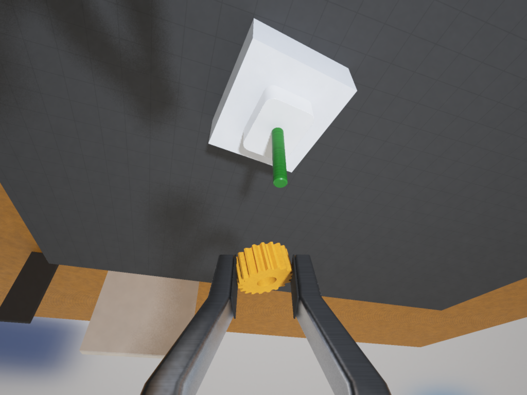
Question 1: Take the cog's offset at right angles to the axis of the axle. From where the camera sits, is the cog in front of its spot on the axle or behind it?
in front

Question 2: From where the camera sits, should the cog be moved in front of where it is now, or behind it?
behind

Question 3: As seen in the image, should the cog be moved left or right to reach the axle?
Right

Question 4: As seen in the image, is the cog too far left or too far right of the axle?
Too far left

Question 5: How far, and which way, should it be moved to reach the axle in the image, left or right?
10.5 mm right

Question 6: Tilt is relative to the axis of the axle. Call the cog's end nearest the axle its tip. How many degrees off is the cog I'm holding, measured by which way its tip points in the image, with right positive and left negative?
-13°
